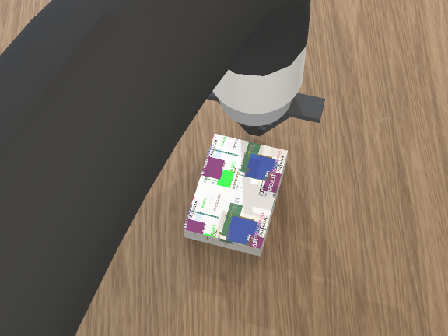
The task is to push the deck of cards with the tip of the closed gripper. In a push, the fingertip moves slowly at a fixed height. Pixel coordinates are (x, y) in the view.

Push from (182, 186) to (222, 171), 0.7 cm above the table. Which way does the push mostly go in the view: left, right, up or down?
right

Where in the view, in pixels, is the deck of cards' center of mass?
(237, 193)

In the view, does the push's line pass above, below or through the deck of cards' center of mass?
Above it

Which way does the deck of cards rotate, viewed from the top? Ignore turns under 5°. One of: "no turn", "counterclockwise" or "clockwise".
clockwise
